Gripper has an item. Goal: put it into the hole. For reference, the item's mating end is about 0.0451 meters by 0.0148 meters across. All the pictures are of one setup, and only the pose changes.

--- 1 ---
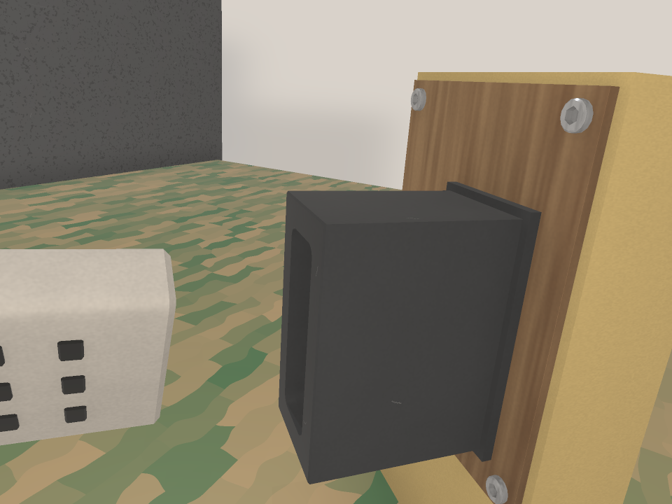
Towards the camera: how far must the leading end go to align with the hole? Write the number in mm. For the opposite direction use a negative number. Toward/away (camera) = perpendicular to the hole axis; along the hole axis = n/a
4

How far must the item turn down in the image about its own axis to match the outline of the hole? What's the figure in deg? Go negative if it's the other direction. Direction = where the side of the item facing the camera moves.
-27

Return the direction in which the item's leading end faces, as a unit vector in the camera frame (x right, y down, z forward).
[0.91, 0.00, 0.42]

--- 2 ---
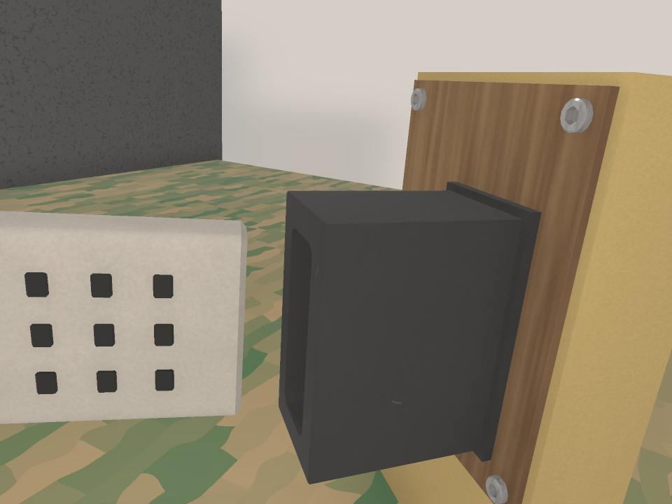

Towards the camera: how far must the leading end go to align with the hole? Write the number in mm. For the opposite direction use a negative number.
9

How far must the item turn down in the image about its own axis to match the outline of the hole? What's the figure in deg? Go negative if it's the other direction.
0

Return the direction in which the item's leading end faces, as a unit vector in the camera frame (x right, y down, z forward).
[0.98, 0.03, 0.20]

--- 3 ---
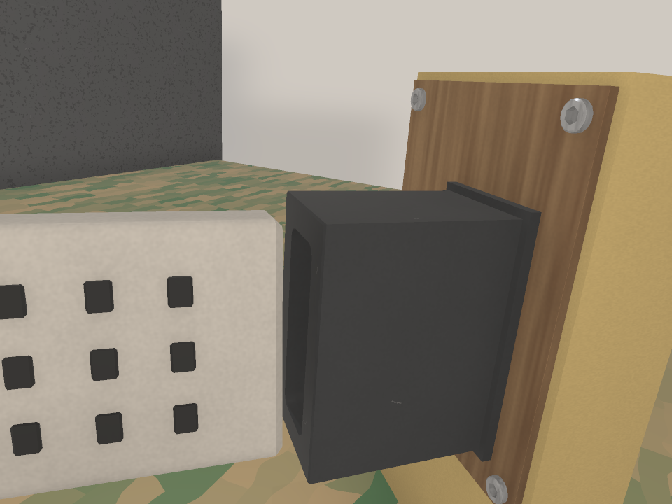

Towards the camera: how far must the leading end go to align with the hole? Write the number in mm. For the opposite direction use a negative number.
-16

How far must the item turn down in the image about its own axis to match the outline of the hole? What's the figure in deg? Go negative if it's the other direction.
6

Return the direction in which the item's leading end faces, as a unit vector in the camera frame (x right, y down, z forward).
[0.96, -0.04, 0.29]

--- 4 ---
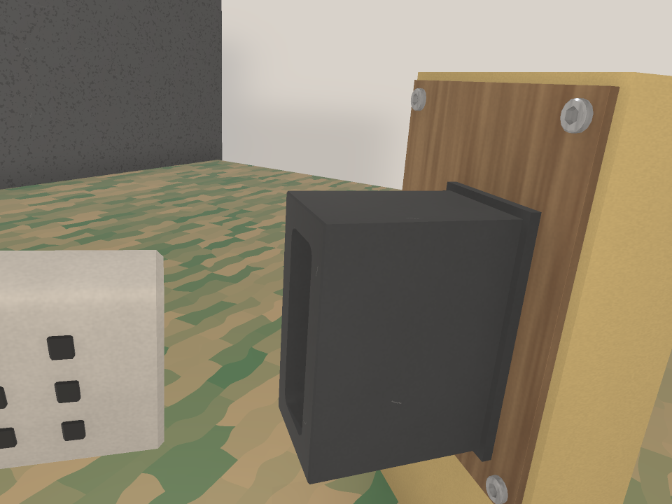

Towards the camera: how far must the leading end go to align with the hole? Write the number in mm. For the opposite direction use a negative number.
2

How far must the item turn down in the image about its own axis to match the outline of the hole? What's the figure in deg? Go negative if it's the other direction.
-15

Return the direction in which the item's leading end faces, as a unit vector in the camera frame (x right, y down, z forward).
[0.94, -0.01, 0.33]

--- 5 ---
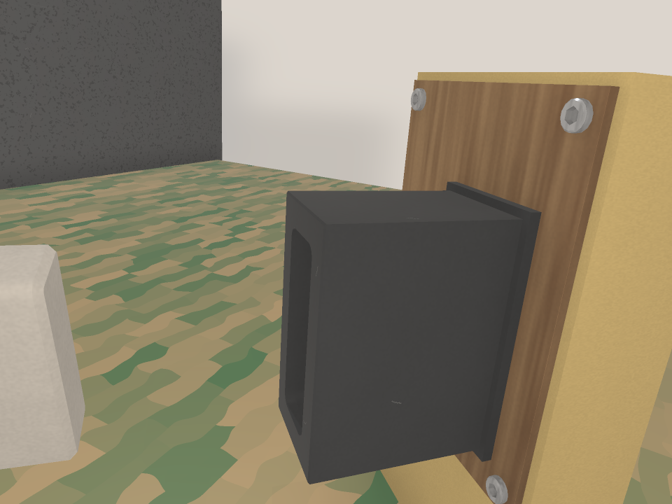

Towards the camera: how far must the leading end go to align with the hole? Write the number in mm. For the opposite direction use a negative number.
0

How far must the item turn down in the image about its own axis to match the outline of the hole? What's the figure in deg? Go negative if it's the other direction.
-14

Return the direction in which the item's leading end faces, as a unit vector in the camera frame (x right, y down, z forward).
[0.95, -0.03, 0.30]

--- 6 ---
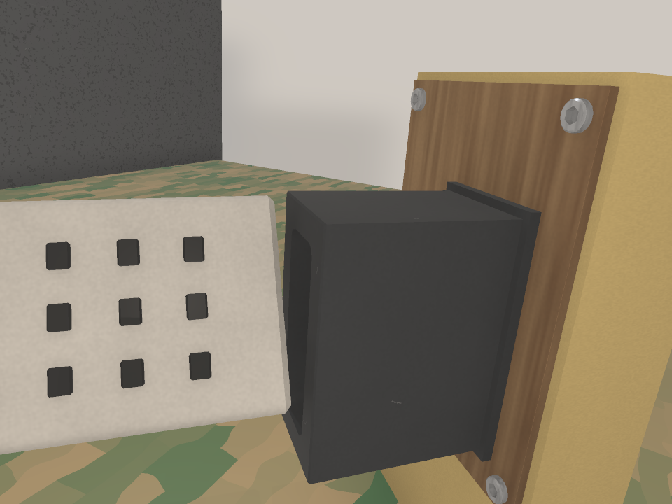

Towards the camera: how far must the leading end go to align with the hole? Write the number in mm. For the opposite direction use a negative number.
-4

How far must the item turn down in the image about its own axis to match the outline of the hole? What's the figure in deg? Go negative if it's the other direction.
29

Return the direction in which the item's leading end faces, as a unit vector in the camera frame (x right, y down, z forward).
[0.96, -0.05, 0.27]

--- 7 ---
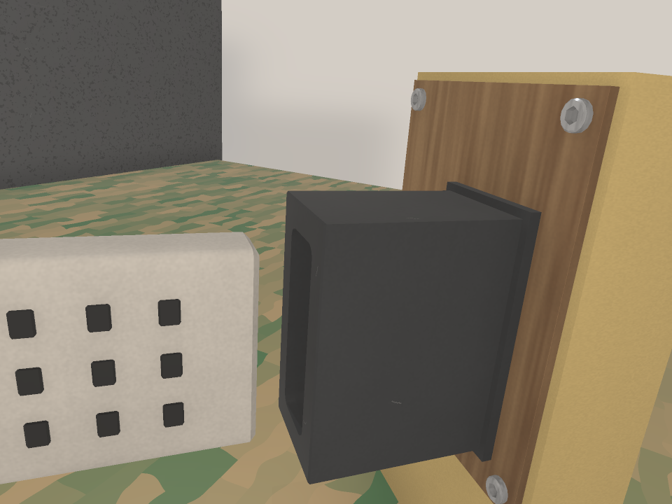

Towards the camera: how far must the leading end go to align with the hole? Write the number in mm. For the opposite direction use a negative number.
0

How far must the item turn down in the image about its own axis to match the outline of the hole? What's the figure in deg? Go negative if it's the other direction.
0

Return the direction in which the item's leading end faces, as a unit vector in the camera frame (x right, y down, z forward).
[0.94, -0.04, 0.33]

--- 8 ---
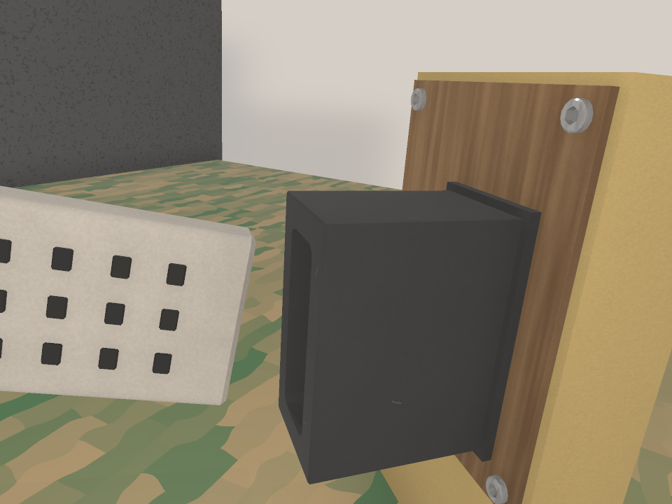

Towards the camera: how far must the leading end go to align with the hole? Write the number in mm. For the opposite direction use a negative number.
21

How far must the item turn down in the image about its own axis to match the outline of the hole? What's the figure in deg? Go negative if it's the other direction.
4

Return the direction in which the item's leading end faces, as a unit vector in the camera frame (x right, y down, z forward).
[0.95, 0.15, 0.29]
